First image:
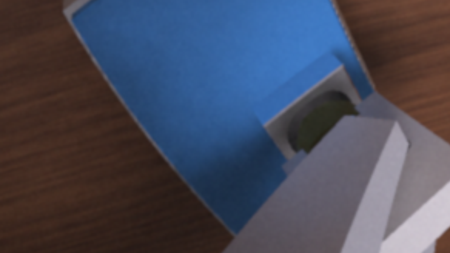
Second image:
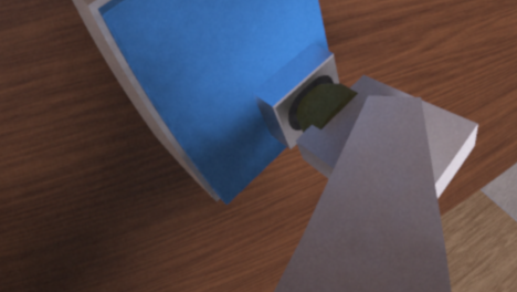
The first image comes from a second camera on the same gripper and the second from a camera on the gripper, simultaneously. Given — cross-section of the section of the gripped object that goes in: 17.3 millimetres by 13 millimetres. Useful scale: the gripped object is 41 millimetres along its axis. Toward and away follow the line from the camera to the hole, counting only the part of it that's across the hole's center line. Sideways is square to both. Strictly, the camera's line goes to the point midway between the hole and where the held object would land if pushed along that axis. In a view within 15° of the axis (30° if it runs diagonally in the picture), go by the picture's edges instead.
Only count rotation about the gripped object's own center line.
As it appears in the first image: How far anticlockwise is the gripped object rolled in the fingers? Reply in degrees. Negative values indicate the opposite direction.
0
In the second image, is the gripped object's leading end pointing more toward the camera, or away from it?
away
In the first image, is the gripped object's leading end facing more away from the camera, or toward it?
away
